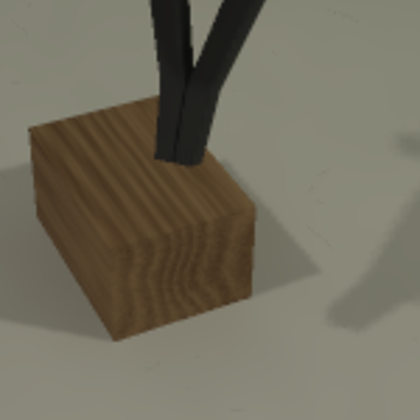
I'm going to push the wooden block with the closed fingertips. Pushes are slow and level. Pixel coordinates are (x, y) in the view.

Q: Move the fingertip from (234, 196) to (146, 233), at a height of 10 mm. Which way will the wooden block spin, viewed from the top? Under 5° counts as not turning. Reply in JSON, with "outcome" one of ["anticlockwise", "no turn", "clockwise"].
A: {"outcome": "no turn"}
